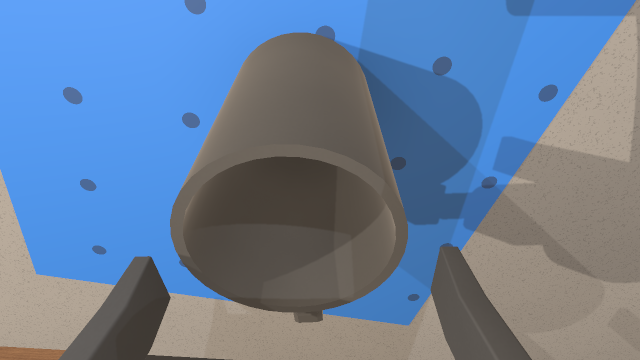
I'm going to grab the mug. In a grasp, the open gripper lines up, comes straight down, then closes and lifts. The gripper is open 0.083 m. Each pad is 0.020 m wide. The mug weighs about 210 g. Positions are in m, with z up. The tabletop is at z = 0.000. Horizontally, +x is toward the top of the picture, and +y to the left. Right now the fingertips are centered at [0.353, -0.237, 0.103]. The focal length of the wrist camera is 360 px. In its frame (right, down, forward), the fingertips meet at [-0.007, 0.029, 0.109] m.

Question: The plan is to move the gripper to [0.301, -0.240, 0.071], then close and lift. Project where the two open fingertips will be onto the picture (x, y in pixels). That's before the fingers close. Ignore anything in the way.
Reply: [222, 295] and [402, 289]

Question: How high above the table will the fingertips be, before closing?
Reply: 0.071 m

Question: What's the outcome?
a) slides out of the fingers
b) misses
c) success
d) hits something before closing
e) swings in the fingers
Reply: c

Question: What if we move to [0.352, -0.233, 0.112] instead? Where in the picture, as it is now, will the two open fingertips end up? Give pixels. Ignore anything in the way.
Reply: [138, 308] and [429, 299]

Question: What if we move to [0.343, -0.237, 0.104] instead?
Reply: [168, 301] and [429, 294]

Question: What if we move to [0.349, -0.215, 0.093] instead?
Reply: [110, 262] and [358, 254]

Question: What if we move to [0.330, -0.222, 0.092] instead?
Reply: [148, 294] and [374, 288]

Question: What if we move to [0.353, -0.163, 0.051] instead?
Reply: [28, 178] and [224, 171]

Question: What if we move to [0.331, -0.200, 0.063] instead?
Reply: [121, 235] and [314, 229]

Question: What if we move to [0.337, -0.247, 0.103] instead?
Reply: [205, 308] and [457, 301]
